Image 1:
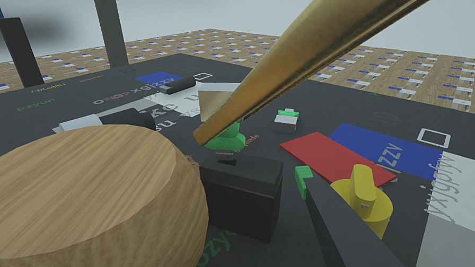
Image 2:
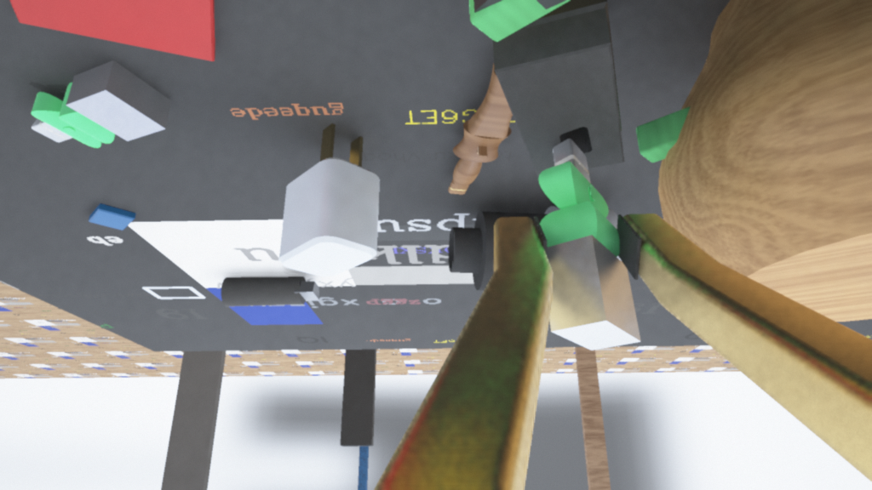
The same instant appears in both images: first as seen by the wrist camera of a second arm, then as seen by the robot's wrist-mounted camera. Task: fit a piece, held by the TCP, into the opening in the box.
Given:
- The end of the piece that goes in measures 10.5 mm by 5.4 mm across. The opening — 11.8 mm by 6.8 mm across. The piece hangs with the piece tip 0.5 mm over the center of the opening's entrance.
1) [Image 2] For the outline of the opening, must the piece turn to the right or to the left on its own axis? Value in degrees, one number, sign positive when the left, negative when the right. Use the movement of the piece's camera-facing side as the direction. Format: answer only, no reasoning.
-14

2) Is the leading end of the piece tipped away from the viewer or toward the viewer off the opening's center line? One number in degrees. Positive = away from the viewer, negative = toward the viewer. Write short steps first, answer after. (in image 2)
Leading end at (568, 150)
30 mm back along its center line: (586, 264)
If it were straight, that would be at (580, 265)
The difference has a component of 0.1 px toward the viewer
At about 1.53 px/mm, that's 0.1 / 1.53 = 0.1 mm
Its tail end leans asin(0.1 / 30) = 0° that way
=> 0

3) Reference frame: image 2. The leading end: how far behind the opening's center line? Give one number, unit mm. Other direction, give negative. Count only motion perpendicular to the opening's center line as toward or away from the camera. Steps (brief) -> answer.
Image 2: leading end at (568, 150), opening at (575, 142)
Image 1: leading end at (225, 157), opening at (228, 161)
Let g be the gap along the axis, d the offset away from image 2's camera, and s the offset to the right in image 2
s ≈ -2.0 mm
In image 2 it looks 1.8 mm out along the axis: 0.85 g + 0.53 d = 1.8
In image 1 it looks -1.4 mm across the axis (right is positive): -0.88 d - 0.47 s = -1.4
Solving: g = 0.5 mm, d = 2.7 mm
=> 2.7

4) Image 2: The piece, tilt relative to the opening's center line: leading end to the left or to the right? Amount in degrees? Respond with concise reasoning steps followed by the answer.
Leading end at (568, 150)
30 mm back along its center line: (586, 264)
If it were straight, that would be at (580, 265)
The difference has a component of 6.1 px to the right
At about 4.6 px/mm, that's 6.1 / 4.6 = 1.3 mm
Its tail end leans asin(1.3 / 30) = 2° that way, so its leading end points to the left
=> 2 degrees left
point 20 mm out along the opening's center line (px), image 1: (227, 132)
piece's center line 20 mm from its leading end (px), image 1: (224, 130)
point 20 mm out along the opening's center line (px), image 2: (584, 217)
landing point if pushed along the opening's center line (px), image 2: (567, 149)
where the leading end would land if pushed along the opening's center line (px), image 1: (225, 158)
